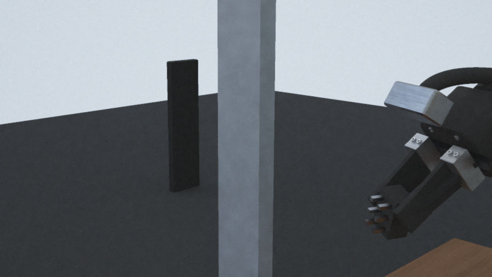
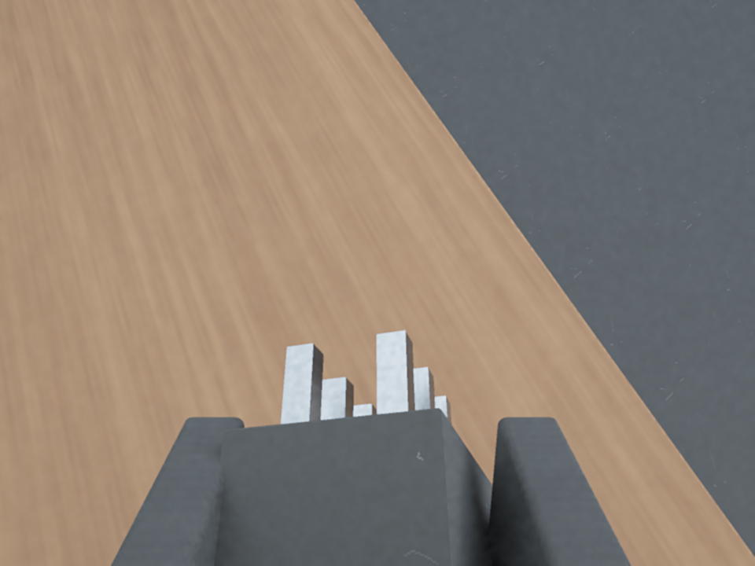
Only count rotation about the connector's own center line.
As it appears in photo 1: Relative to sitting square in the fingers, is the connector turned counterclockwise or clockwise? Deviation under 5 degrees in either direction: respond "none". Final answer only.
Clockwise
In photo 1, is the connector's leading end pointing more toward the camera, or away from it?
Toward
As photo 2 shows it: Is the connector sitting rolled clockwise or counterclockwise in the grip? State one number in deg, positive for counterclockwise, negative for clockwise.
18
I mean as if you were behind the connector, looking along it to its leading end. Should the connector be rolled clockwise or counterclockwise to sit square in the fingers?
Clockwise
